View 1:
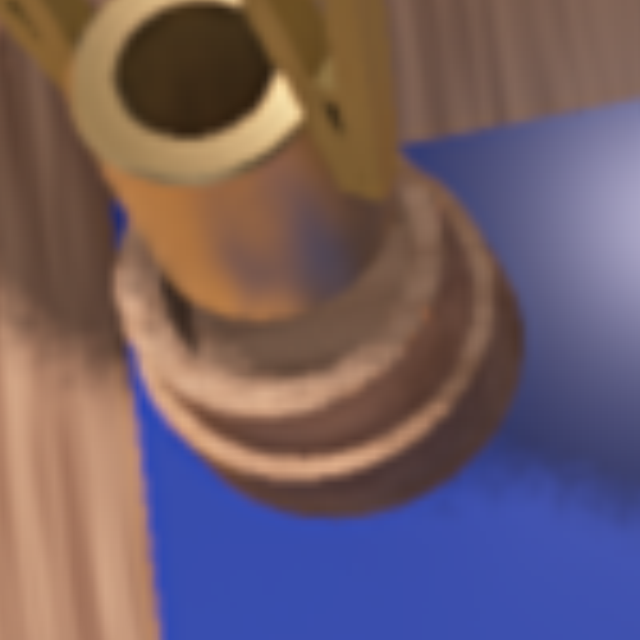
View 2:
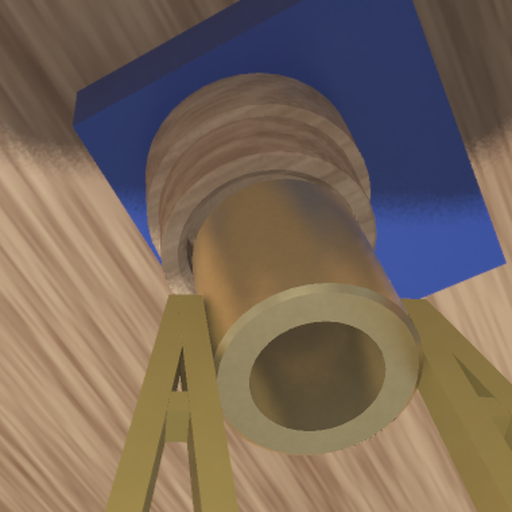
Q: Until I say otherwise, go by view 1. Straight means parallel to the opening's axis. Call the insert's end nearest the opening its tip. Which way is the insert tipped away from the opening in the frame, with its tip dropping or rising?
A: dropping
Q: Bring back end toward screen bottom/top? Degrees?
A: Toward screen bottom, 4°
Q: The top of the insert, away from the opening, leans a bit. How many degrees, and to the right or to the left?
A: 2° to the right
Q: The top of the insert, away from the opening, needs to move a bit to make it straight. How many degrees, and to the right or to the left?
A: 2° to the left
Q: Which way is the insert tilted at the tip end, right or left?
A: Left
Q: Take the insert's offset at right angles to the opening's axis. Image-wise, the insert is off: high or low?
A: High
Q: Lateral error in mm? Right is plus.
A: 1.0 mm
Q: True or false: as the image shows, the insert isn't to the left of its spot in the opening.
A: True
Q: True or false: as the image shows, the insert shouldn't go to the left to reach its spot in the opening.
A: False
